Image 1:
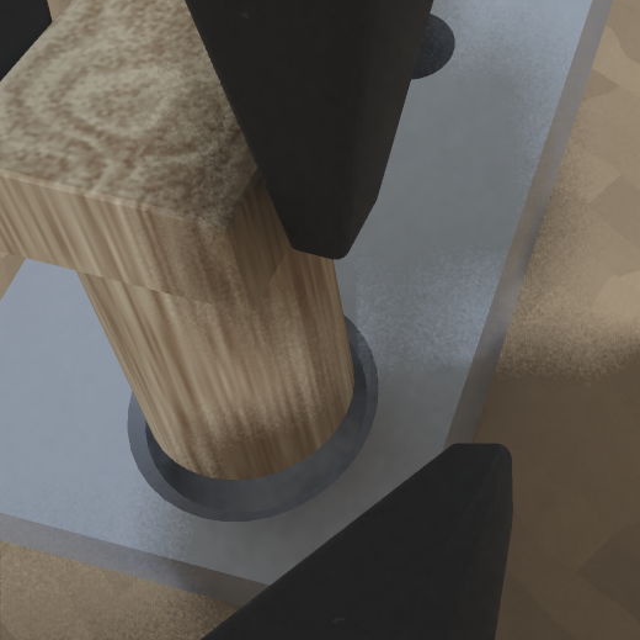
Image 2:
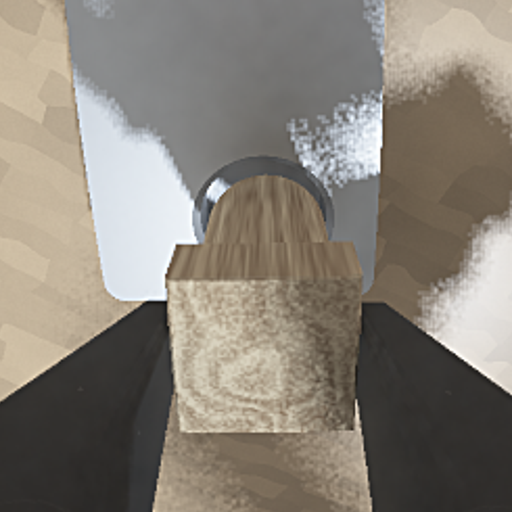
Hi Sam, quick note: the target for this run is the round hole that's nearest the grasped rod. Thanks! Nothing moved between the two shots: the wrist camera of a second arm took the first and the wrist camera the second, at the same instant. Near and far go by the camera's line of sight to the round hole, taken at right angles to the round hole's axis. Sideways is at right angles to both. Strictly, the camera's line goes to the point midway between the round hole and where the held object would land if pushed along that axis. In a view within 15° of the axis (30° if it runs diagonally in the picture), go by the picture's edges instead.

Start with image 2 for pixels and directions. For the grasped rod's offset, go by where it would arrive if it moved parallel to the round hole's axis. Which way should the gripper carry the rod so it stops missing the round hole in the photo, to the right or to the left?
It should carry it to the left.
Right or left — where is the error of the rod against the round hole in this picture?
Right
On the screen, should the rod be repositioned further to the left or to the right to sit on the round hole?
It should be repositioned further to the left.
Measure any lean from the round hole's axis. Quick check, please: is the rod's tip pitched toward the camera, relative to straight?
No
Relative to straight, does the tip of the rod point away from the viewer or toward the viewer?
away
